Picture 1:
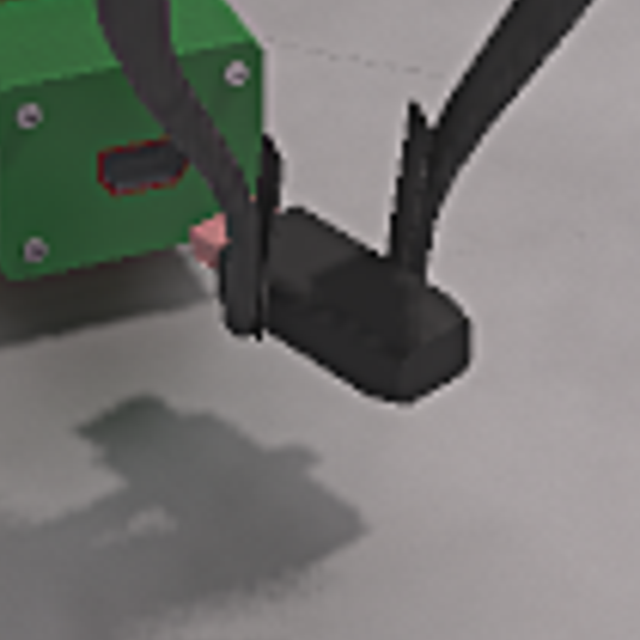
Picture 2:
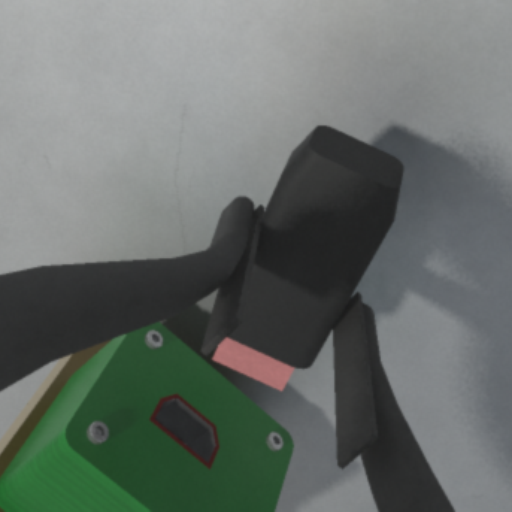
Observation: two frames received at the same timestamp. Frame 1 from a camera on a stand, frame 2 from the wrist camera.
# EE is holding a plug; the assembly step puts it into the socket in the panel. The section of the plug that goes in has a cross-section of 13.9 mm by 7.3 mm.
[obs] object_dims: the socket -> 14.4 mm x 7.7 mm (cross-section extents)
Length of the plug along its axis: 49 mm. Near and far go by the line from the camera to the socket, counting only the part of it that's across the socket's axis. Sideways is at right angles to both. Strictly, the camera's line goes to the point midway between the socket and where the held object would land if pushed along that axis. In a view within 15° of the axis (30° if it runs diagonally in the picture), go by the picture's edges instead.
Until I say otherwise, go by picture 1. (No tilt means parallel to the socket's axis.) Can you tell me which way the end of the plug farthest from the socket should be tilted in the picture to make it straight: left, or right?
Left
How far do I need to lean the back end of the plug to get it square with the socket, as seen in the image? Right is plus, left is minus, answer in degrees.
-18°
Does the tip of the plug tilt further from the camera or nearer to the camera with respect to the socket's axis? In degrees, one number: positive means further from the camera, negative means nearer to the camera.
-10
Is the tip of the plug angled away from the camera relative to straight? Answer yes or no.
no
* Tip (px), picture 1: x=222, y=231
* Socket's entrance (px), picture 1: x=145, y=166
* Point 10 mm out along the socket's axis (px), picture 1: x=166, y=196
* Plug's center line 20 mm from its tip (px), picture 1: x=307, y=283
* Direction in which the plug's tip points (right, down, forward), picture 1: [-0.72, -0.38, 0.59]
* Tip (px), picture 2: x=251, y=362
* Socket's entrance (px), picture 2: x=188, y=426
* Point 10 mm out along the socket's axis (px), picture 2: x=218, y=405
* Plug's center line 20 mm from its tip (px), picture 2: x=290, y=286
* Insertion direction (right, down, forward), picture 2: [-0.67, 0.59, 0.45]
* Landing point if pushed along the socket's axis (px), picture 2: x=170, y=422
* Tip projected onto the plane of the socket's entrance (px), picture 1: x=166, y=150
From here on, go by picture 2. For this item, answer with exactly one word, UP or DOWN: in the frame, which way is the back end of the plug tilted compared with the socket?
UP
